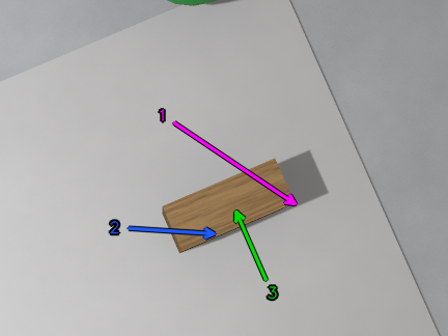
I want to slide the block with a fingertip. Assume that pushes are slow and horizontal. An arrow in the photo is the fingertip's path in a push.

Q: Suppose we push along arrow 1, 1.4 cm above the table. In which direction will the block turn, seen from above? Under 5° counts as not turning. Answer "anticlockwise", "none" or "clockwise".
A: clockwise
